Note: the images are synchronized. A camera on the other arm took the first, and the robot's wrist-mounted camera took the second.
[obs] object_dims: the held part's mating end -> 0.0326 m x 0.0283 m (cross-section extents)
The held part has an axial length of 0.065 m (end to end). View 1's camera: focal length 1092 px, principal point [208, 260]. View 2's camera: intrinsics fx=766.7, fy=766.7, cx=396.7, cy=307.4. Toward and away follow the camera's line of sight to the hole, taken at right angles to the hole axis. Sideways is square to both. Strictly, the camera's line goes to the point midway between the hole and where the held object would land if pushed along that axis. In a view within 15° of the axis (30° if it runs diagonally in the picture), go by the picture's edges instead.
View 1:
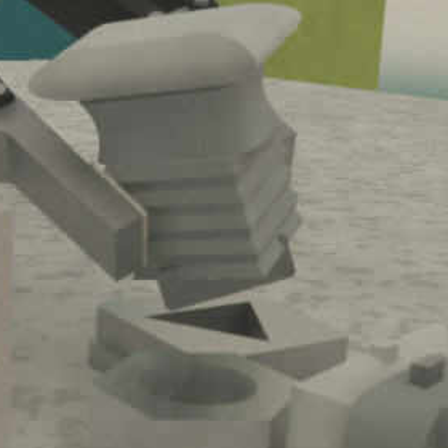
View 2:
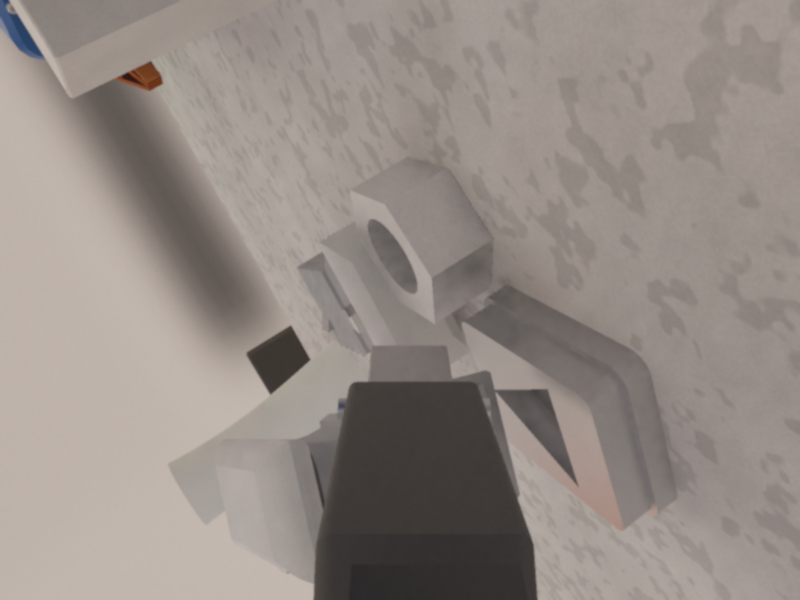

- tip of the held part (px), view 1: [227, 277]
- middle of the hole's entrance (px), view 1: [220, 319]
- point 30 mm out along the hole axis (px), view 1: [228, 204]
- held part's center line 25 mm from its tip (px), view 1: [202, 188]
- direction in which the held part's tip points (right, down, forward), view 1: [0.25, 0.86, 0.44]
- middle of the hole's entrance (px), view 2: [538, 422]
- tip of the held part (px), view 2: [486, 433]
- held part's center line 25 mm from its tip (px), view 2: [401, 459]
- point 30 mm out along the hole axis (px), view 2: [446, 489]
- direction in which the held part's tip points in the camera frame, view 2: [0.88, -0.18, 0.44]
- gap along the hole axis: 13 mm
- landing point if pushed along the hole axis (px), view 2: [524, 406]
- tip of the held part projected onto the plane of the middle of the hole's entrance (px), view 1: [224, 326]
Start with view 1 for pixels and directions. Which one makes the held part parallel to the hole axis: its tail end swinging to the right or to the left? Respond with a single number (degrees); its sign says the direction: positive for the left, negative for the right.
-17.7
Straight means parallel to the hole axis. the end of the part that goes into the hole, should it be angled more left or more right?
left
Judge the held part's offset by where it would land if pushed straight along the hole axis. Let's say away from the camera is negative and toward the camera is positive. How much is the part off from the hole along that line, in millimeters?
+6 mm
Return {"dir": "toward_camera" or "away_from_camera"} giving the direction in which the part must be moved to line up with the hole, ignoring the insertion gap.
{"dir": "away_from_camera"}
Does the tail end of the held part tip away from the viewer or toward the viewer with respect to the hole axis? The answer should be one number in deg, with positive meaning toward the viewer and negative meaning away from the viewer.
13.9
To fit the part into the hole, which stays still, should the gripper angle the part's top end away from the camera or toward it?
Angle the top end 13.9 degrees away from the camera.
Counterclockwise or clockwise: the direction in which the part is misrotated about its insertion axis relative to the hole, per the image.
counterclockwise
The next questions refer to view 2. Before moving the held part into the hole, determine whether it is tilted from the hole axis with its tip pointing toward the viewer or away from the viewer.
away
